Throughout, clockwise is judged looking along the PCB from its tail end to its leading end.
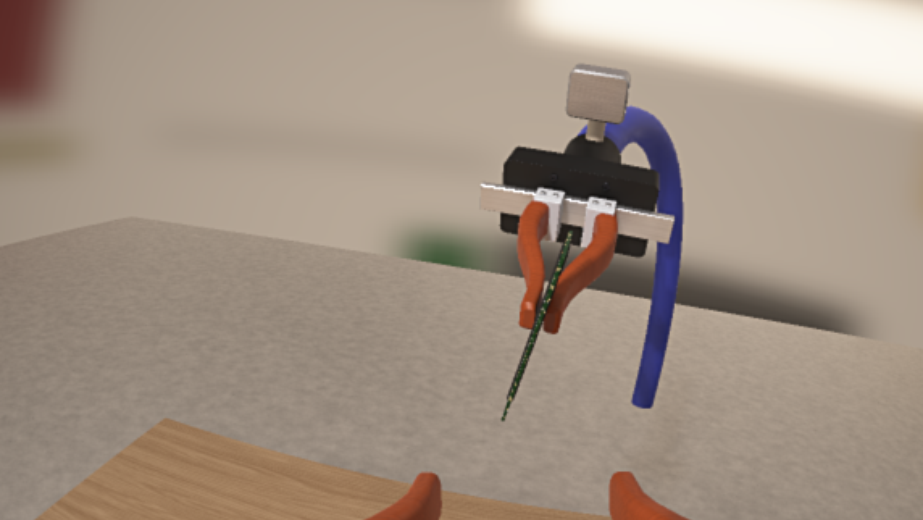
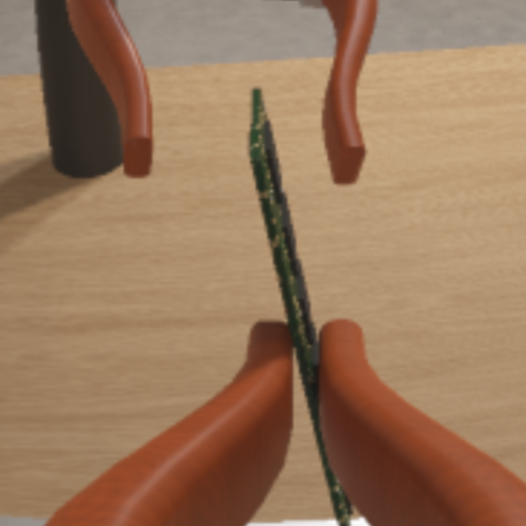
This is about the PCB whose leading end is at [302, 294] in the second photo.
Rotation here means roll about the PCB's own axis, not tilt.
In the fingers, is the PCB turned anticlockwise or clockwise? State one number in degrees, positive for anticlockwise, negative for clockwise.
10.5

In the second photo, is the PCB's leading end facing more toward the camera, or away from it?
Away
